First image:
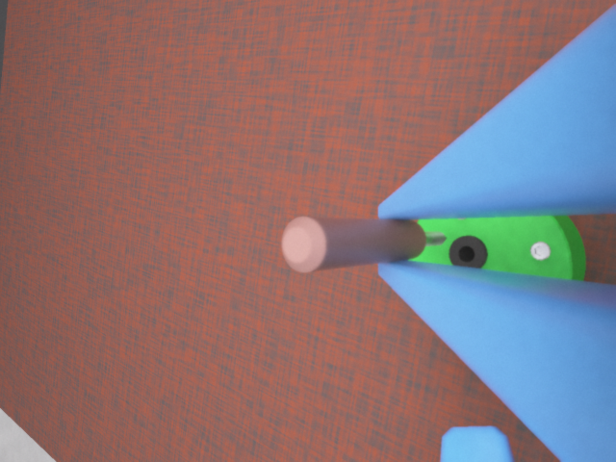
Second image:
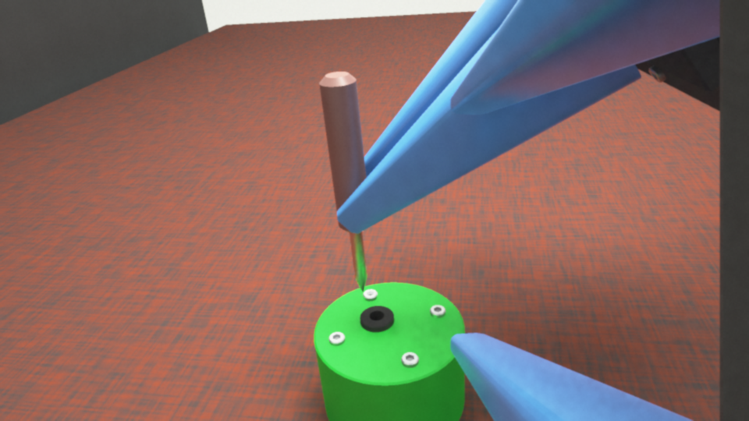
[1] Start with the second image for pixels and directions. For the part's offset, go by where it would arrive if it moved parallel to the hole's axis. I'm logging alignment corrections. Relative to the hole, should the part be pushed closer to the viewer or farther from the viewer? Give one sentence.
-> It should be pushed closer to the viewer.
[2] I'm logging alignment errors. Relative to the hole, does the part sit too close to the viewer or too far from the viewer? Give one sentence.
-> It sits too far from the viewer.
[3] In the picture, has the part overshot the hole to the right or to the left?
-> It has overshot to the left.
